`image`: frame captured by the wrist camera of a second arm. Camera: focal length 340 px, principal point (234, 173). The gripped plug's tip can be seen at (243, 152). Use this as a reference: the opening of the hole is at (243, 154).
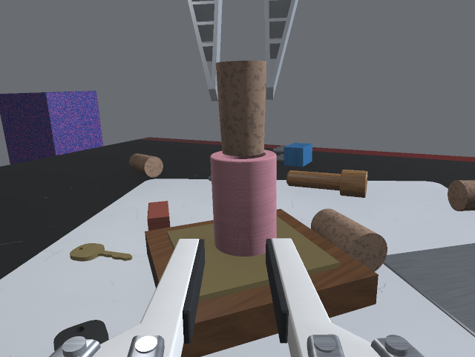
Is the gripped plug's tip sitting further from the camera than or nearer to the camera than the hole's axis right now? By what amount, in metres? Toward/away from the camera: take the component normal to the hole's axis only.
Unclear from this view: somewhere between 0.0100 m nearer and 0.0020 m further. A closer look or another angle would help.
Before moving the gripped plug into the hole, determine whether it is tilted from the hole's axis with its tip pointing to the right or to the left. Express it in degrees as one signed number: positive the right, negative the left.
0
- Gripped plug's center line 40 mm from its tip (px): (241, 74)
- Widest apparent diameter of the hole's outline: 45 px
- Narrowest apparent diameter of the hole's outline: 9 px
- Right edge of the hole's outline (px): (265, 153)
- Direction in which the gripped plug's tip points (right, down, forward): [0.03, 0.97, 0.25]
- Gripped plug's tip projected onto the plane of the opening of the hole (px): (243, 154)
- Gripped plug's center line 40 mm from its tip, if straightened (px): (241, 74)
